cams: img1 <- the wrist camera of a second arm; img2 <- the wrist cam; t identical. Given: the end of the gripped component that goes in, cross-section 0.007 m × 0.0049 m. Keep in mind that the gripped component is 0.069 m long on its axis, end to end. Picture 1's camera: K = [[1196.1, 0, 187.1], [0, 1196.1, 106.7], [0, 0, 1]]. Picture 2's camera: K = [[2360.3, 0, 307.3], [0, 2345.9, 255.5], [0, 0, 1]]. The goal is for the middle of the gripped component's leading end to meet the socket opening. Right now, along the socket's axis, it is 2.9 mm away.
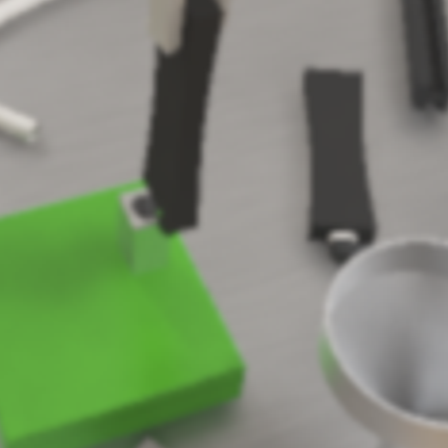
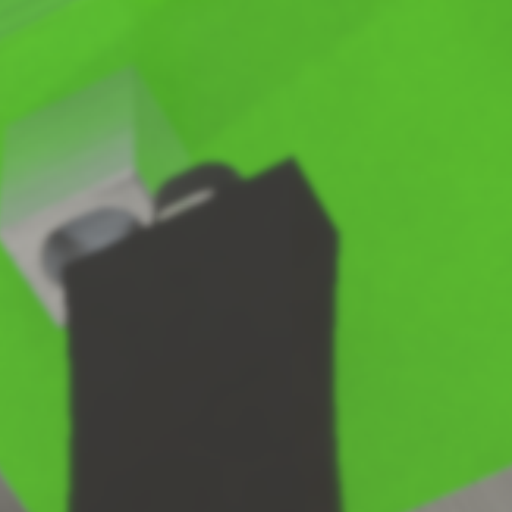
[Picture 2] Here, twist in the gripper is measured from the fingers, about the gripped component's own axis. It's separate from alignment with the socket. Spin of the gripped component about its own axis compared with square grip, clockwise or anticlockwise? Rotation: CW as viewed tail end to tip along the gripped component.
clockwise
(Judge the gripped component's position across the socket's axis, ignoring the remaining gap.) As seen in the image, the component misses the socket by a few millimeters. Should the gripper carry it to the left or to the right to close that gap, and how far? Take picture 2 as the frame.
To the left, 7.5 mm
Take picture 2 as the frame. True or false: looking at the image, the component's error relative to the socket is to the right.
True
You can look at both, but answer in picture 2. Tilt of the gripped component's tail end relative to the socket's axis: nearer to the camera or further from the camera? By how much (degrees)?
0 deg
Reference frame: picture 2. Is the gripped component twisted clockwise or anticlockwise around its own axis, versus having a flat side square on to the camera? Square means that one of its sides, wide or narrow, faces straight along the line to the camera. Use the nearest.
anticlockwise
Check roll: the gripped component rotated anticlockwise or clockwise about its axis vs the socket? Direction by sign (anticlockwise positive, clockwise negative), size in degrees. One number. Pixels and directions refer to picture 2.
1
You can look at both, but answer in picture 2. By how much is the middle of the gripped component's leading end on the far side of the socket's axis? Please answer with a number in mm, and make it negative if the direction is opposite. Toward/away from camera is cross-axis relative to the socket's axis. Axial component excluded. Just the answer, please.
-6.1
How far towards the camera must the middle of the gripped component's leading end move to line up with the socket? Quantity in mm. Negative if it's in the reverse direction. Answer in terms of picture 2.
-6.1
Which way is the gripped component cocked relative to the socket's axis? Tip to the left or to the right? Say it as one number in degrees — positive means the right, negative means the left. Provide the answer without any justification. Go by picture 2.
1
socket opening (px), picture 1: (144, 206)
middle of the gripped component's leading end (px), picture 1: (167, 225)
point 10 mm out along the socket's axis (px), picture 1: (146, 177)
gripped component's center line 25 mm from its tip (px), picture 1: (174, 149)
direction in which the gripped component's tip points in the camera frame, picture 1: [-0.07, 0.72, 0.69]
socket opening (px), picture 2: (96, 251)
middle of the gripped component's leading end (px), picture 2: (200, 195)
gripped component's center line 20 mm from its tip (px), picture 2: (201, 342)
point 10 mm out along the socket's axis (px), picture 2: (94, 322)
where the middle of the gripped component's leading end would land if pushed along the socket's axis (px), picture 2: (199, 176)
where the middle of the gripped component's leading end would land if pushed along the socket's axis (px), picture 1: (166, 233)
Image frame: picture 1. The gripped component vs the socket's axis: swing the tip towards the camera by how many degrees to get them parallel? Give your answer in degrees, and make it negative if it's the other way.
-1
